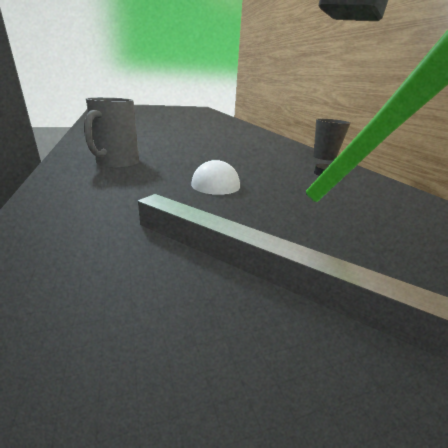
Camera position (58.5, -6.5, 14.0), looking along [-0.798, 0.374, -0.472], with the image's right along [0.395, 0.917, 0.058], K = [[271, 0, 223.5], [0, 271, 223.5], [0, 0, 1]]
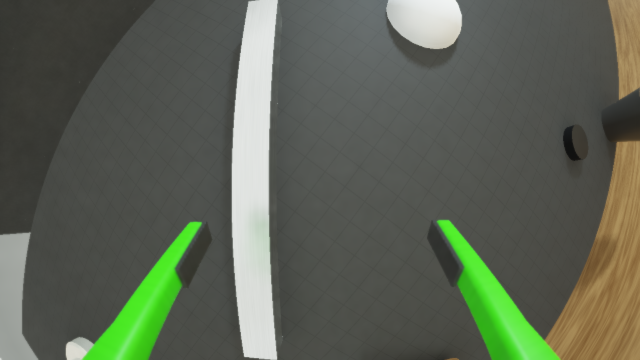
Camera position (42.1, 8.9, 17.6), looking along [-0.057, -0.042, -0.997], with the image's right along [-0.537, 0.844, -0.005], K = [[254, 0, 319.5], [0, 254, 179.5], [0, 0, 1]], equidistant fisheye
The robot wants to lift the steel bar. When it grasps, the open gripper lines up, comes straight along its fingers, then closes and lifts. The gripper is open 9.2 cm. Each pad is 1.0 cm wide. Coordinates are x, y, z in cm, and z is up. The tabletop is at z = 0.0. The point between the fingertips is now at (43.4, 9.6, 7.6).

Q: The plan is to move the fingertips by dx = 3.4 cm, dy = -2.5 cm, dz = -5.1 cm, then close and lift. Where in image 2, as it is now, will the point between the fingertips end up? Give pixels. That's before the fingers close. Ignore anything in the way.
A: (255, 244)

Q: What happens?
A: It swings in the fingers, since they grip too far from its center of mass.

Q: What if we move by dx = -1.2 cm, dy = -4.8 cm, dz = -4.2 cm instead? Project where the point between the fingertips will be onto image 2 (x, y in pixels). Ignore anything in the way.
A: (260, 158)

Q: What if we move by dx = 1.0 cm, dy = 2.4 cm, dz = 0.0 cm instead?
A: (356, 283)
